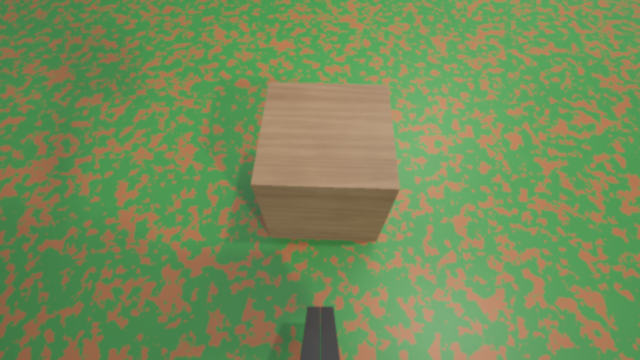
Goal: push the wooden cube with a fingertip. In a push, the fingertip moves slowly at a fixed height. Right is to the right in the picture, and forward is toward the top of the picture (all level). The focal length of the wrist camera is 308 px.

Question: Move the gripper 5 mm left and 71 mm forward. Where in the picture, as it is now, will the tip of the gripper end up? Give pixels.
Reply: (310, 176)

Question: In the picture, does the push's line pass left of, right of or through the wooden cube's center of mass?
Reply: Left of it

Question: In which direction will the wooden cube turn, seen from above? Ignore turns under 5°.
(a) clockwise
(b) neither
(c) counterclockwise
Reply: a
